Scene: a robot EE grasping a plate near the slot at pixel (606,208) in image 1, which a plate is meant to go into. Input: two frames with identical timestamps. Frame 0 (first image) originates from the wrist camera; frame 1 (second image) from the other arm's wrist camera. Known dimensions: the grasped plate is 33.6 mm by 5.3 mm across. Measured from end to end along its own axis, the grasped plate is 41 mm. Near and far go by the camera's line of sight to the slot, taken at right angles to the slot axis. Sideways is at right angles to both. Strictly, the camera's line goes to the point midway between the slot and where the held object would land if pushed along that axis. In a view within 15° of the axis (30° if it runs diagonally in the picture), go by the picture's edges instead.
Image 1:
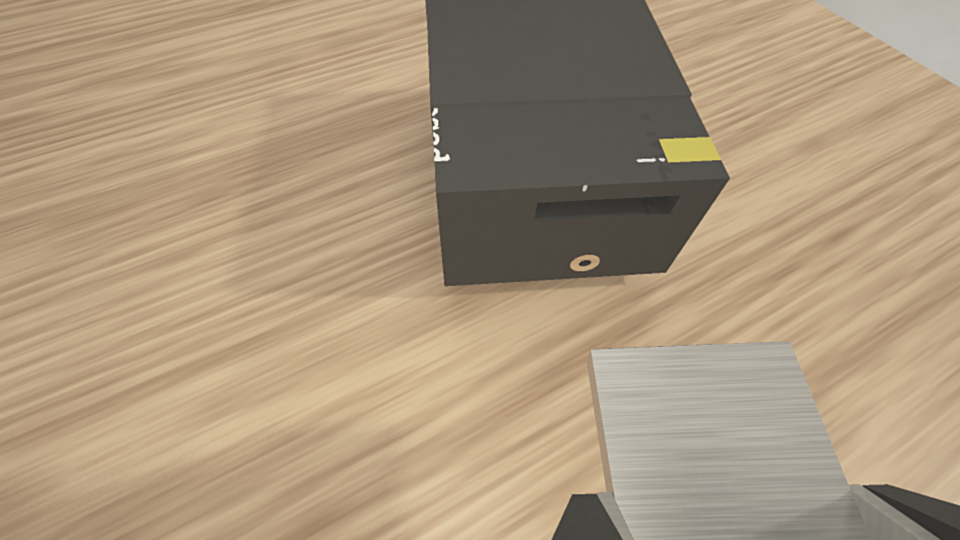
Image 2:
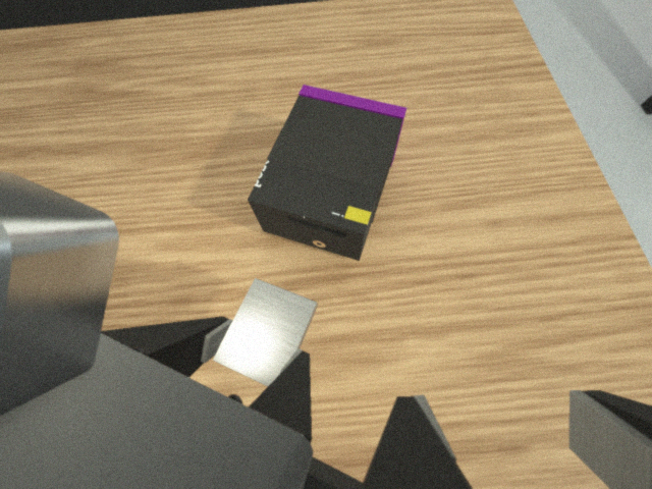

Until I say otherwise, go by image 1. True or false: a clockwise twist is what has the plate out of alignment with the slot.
False
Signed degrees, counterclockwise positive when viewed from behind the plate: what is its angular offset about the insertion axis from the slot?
+4
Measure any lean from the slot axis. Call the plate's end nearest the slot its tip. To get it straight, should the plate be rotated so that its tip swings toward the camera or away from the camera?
Toward the camera
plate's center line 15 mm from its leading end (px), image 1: [709, 439]
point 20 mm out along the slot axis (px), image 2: [304, 257]
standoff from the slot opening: 43.6 mm
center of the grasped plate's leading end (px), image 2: [286, 291]
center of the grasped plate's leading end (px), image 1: [684, 350]
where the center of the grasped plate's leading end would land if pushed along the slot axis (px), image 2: [316, 216]
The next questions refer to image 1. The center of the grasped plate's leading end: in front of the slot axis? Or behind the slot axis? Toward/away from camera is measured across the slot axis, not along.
in front
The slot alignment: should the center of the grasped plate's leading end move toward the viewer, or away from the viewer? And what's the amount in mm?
12.2 mm away
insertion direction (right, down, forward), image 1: [-0.08, -0.84, 0.53]
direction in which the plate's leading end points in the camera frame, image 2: [0.38, -0.85, 0.36]
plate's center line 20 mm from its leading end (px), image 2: [268, 329]
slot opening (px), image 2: [316, 227]
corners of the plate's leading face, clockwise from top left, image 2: [255, 277], [317, 301], [318, 304], [258, 281]
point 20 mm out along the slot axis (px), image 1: [625, 276]
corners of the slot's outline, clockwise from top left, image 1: [537, 202], [680, 195], [669, 214], [533, 221]
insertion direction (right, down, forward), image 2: [0.33, -0.87, 0.36]
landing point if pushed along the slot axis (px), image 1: [623, 169]
